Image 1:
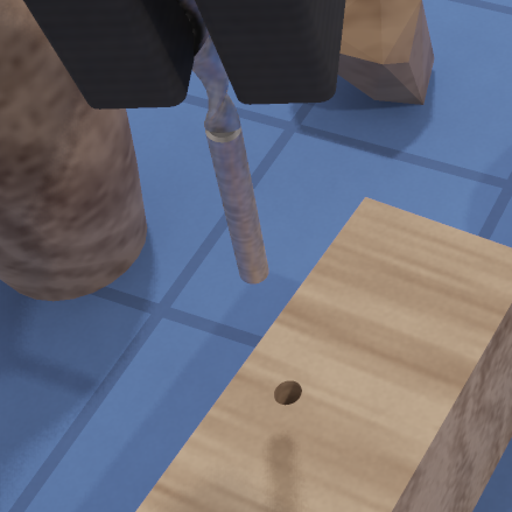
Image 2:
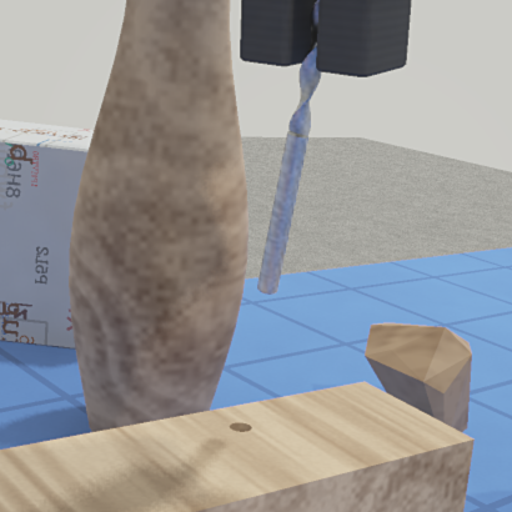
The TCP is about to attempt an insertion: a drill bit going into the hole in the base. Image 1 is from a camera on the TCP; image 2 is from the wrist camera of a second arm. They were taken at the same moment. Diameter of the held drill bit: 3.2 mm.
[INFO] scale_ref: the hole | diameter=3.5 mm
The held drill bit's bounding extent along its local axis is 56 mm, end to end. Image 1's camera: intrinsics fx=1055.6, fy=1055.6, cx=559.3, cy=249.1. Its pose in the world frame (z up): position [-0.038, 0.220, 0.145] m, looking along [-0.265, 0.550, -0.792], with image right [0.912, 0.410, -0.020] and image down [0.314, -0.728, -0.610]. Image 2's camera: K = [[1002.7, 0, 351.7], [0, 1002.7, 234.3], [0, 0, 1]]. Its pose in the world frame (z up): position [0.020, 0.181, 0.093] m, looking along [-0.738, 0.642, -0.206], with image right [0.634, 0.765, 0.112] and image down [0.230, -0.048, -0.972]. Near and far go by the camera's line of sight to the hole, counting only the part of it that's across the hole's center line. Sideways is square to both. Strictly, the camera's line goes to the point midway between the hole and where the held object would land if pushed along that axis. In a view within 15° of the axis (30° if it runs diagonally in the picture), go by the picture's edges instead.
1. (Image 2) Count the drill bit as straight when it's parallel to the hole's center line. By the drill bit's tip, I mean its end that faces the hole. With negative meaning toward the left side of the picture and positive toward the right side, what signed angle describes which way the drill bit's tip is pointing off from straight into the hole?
-5°
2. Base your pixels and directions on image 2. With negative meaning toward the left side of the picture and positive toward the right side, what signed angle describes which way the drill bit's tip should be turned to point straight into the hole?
+5°
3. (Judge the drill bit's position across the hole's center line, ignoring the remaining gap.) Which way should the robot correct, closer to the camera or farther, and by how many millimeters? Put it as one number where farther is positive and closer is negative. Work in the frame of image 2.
-2.0 mm
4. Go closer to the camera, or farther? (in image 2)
Closer.
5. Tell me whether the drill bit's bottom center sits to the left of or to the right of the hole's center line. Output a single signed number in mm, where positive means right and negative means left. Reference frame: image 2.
2.0
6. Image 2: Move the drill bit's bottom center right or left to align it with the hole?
Left
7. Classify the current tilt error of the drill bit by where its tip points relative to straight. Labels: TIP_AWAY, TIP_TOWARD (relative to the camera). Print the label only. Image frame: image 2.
TIP_AWAY
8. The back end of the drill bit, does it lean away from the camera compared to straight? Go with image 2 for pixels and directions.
No
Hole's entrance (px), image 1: (287, 392)
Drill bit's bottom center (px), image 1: (254, 273)
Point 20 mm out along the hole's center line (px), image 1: (247, 301)
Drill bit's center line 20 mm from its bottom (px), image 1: (230, 162)
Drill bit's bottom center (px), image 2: (266, 290)
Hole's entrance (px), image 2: (240, 427)
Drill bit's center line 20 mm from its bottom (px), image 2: (291, 166)
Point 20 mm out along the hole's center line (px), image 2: (252, 302)
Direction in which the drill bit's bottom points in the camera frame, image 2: [-0.21, 0.92, 0.33]
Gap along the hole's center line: 21.5 mm
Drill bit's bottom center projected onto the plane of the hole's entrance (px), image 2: (253, 423)
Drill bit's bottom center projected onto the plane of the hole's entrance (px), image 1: (296, 374)
